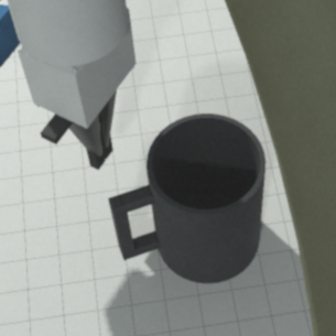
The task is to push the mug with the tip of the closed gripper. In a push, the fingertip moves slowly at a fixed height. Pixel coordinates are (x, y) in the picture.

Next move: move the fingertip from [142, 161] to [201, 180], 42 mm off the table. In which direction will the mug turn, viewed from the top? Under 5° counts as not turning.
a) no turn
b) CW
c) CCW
b
